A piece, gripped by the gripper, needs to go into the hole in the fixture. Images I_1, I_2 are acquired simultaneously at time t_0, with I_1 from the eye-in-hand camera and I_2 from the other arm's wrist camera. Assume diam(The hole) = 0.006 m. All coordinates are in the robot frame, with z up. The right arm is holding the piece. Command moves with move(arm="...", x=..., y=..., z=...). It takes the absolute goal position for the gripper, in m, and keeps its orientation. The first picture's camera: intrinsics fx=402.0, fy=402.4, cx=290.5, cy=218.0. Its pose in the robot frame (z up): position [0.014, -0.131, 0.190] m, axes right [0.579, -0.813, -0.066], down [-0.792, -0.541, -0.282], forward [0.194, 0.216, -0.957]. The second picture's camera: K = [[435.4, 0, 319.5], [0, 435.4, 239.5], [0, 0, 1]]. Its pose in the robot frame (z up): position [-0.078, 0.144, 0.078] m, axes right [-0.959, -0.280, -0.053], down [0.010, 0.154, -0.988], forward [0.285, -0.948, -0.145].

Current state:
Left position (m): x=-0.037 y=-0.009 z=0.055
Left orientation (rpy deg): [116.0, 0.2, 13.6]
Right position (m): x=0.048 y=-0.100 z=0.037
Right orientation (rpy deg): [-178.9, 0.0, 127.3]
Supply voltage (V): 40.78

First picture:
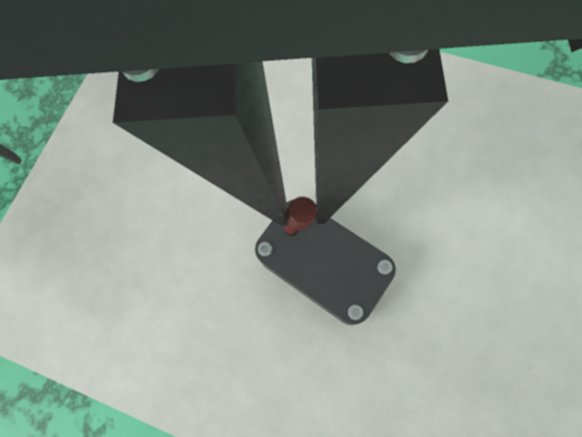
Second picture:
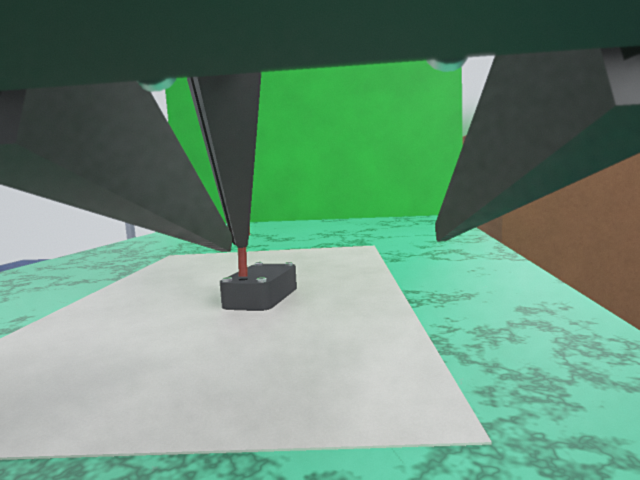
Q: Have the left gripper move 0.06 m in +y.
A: move(arm="left", x=-0.037, y=0.051, z=0.055)
